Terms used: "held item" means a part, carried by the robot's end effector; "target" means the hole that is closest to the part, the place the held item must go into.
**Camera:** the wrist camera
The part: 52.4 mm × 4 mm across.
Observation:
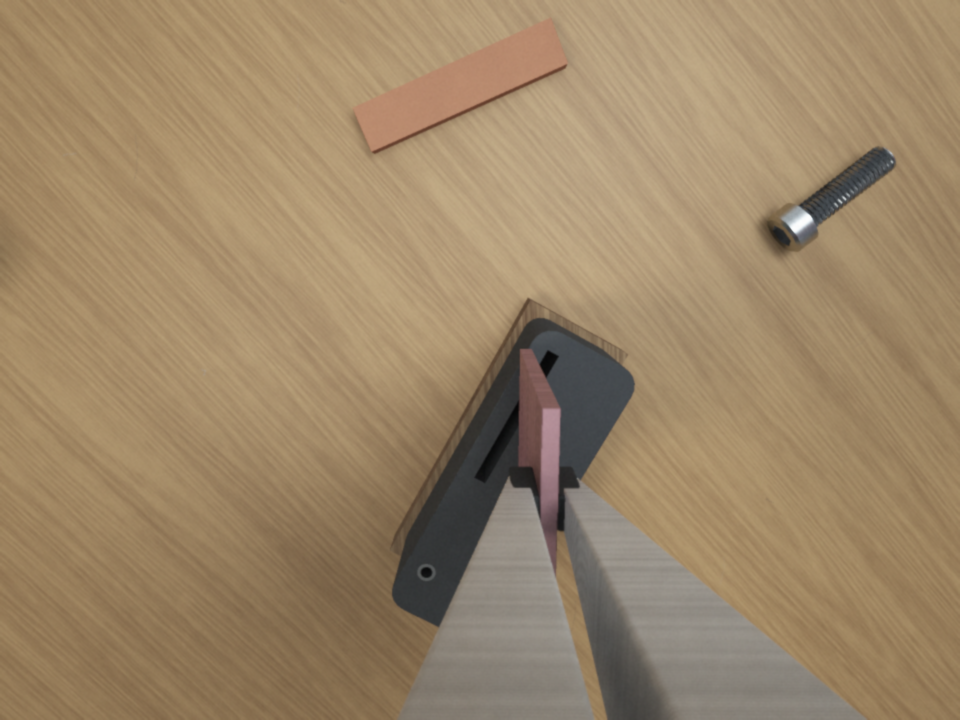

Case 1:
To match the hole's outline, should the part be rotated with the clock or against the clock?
with

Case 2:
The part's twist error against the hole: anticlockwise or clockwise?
The twist error is anticlockwise.

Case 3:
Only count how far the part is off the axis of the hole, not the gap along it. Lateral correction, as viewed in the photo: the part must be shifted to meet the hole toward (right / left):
Left

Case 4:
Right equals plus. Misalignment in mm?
2.7 mm

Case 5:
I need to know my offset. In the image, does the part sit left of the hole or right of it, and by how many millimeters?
Right of it, 2.7 mm

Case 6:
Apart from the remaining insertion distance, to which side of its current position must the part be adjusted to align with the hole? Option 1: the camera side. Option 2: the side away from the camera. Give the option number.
1

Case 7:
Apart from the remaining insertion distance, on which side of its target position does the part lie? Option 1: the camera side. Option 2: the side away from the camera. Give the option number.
2
